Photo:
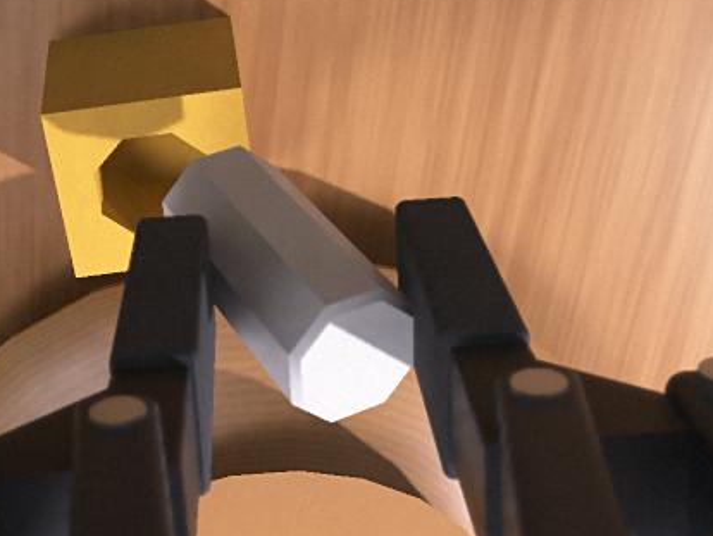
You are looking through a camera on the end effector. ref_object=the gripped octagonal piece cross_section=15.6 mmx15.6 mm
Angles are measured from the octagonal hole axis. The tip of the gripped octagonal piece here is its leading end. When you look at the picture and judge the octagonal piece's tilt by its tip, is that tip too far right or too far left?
The tip is too far left.
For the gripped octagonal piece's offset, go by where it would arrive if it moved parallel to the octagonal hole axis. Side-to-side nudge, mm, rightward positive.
-8.1 mm
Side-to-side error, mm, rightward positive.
8.1 mm
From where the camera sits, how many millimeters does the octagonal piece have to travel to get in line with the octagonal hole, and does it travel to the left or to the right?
8.1 mm, to the left
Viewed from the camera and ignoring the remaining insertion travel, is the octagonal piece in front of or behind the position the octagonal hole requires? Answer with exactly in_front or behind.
in_front
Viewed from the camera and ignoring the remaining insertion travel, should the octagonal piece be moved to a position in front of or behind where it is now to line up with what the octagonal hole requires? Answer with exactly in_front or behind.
behind
